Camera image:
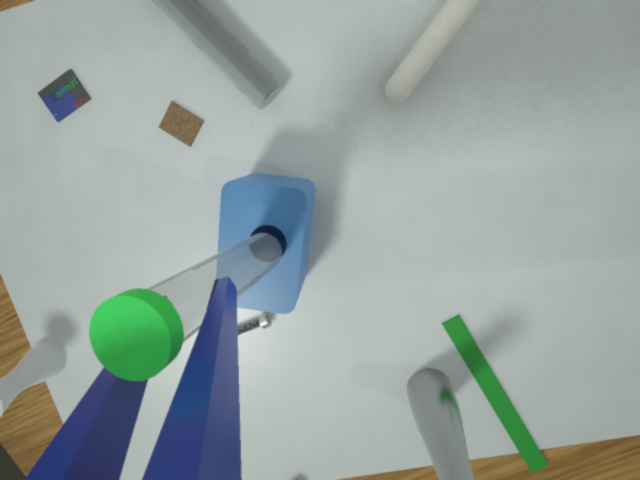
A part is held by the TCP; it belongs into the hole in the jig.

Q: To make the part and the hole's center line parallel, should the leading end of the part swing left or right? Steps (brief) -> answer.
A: Leading end at (264, 251)
50 mm back along its center line: (231, 272)
If it were straight, that would be at (242, 278)
The difference has a component of 10.9 px left
At about 2.07 px/mm, that's 10.9 / 2.07 = 5.3 mm
Its tail end leans asin(5.3 / 50) = 6° that way, so its leading end points right
=> left

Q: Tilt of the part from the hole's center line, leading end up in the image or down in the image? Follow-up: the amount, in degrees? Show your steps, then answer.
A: Leading end at (264, 251)
50 mm back along its center line: (231, 272)
If it were straight, that would be at (242, 278)
The difference has a component of 5.3 px up in the image
At about 2.01 px/mm, that's 5.3 / 2.01 = 2.6 mm
Its tail end leans asin(2.6 / 50) = 3° that way, so its leading end points down in the image
=> down, 3°

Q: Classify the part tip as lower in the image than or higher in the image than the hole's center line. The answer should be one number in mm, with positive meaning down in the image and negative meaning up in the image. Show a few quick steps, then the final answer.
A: Leading end at (264, 251), hole at (267, 243)
Gap along the axis ≈ 9.9 mm
Pushed straight in, it lands at (267, 247)
Its miss has a component of 3.6 px down in the image
Scale that way ≈ 1.59 px/mm
Offset = 3.6 / 1.59 = 2.3 mm
=> +2.3
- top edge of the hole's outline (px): (267, 224)
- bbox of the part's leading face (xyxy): [247, 234, 280, 267]
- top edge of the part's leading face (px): (263, 234)
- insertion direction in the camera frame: [0.08, -0.23, 0.97]
